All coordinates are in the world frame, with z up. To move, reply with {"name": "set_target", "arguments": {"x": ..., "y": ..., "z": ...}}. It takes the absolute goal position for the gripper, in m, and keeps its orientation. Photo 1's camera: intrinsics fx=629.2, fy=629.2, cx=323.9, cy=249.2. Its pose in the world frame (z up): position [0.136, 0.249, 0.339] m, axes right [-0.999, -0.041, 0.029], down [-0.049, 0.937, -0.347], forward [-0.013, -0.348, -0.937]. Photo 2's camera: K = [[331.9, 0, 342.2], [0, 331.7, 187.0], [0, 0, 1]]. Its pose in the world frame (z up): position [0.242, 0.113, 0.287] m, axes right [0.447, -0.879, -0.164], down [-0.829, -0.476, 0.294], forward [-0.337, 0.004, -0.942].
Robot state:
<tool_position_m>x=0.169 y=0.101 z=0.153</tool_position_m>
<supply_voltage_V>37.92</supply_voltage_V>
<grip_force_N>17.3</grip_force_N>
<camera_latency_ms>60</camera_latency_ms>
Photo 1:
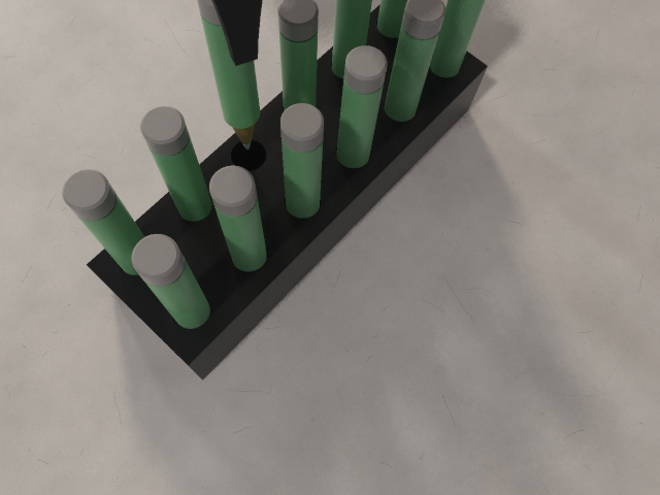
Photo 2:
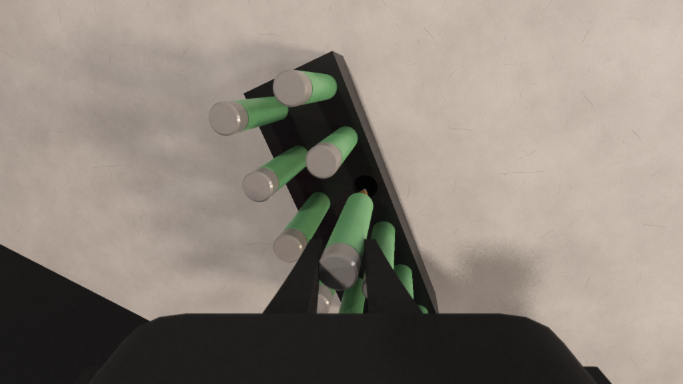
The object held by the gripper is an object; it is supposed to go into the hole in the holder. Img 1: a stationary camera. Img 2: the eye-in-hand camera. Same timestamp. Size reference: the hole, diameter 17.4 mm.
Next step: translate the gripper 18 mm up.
{"name": "set_target", "arguments": {"x": 0.169, "y": 0.101, "z": 0.171}}

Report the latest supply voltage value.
37.92 V

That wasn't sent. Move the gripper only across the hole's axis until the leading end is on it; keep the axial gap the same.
{"name": "set_target", "arguments": {"x": 0.169, "y": 0.101, "z": 0.153}}
